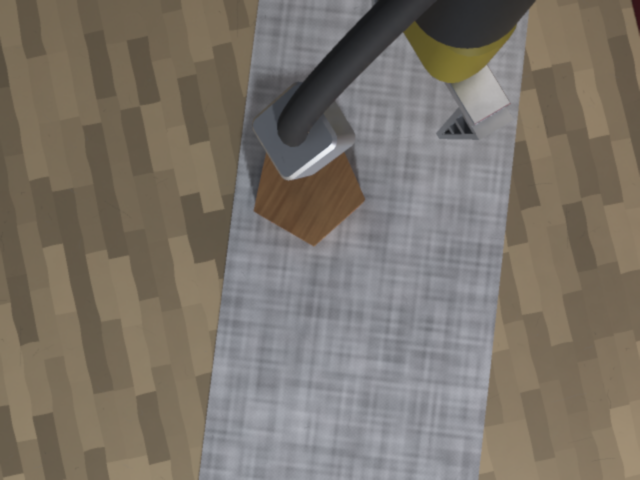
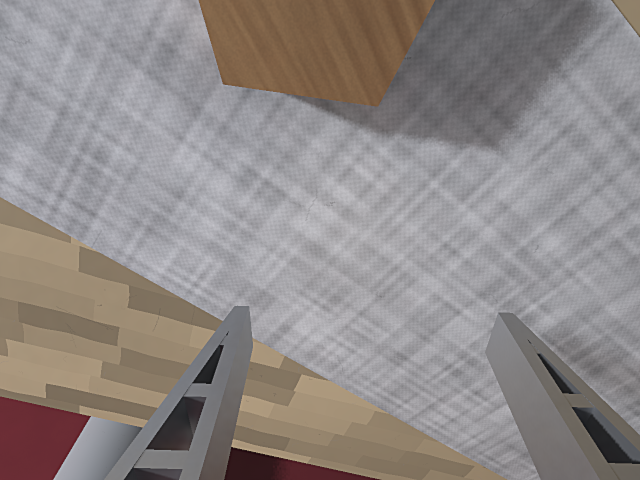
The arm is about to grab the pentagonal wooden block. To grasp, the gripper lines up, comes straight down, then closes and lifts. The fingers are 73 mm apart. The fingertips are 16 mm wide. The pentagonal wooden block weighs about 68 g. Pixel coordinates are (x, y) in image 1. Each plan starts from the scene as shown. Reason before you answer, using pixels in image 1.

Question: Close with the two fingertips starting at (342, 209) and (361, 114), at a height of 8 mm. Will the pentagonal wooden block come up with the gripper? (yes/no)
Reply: Way in: a finger hits the pentagonal wooden block at (349, 214).
Answer: no

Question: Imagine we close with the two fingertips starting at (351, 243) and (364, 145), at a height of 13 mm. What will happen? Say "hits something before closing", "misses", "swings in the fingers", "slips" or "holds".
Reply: Way in: clear.
The fingers overlap it by 14 mm from their tips.
They meet a corner or a slope.
That's too steep for friction to hold.
Answer: slips

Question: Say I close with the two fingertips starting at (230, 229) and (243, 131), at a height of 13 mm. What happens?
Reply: Way in: clear.
Between the pads: nothing. They close 9 mm to the side of it.
Answer: The fingers miss it, and close on air.

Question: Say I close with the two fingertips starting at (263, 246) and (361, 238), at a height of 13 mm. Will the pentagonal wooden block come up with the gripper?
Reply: Way in: clear.
The fingers overlap it by 14 mm from their tips.
They meet a corner or a slope.
That's too steep for friction to hold.
Answer: No.

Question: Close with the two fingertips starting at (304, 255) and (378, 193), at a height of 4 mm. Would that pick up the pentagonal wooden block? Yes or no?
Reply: Way in: clear.
The fingers overlap it by 23 mm from their tips.
Width at the pads: 54 mm
Once gripped, the pads press on it about 20° from head-on.
Weight: about 68 g
Center of mass: (308, 189), 33 mm horizontally from the middle of where it's gripped
The pads can hold that.
Answer: Yes

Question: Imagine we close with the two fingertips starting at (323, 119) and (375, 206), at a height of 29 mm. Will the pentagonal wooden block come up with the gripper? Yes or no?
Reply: Way in: clear.
Between the pads: nothing. They close 3 mm short of it.
Answer: No
